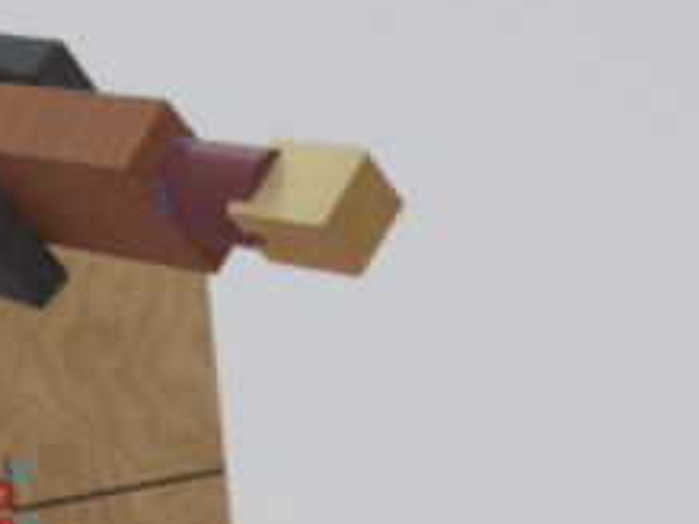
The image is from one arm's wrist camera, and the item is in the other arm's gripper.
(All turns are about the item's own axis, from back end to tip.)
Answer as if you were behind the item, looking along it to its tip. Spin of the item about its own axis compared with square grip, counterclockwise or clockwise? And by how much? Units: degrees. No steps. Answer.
6.0° clockwise
